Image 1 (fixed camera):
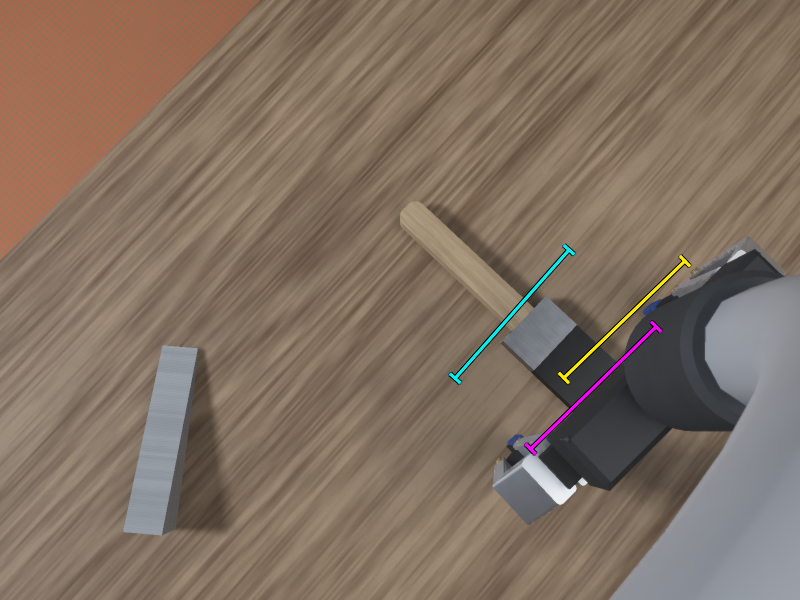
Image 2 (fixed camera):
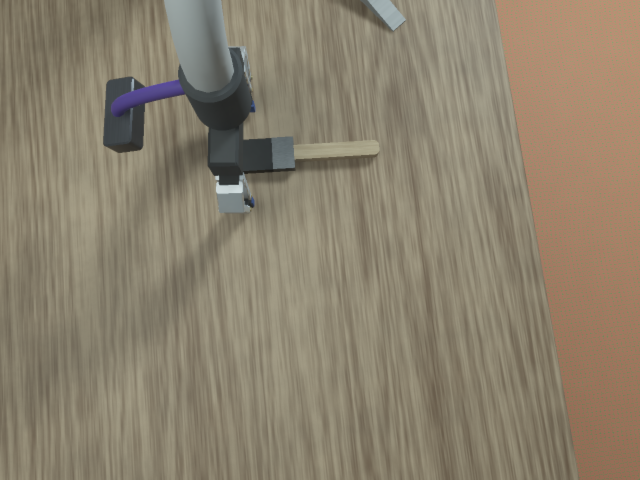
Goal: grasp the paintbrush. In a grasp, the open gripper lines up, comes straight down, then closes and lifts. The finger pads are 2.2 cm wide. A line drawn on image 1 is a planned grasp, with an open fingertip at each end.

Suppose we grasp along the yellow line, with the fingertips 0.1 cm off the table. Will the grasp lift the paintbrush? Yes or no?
No
